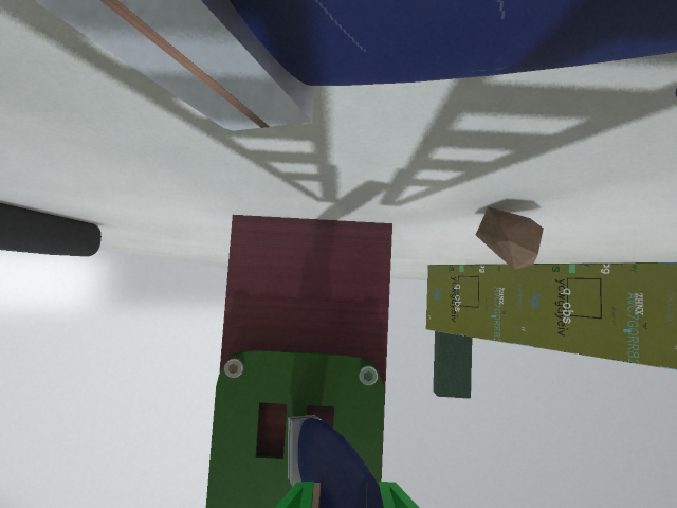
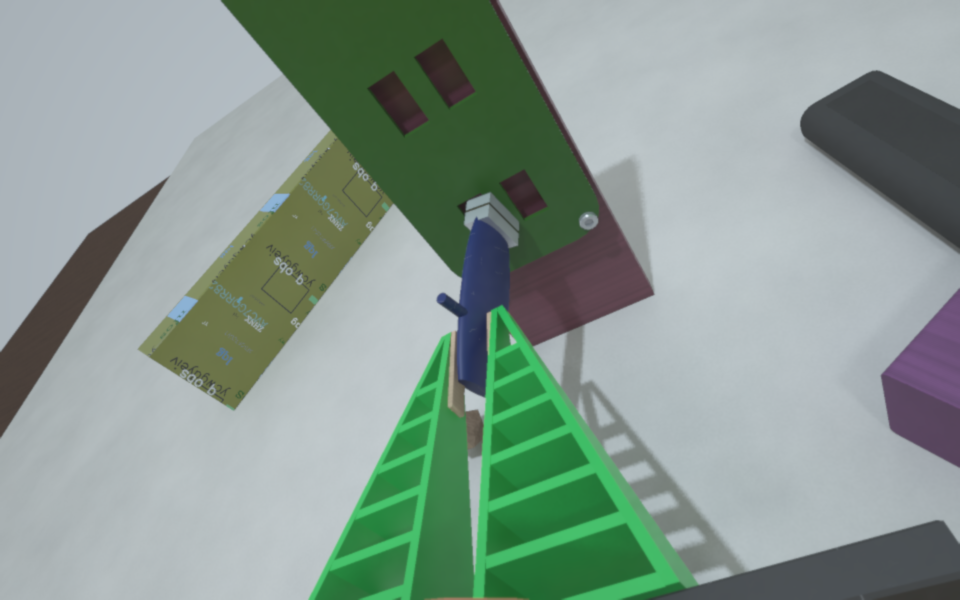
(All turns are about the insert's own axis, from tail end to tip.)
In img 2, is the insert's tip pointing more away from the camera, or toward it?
Away
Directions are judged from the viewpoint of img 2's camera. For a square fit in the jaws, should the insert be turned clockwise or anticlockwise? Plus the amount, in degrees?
Clockwise, 2 deg
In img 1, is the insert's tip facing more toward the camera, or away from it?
Away
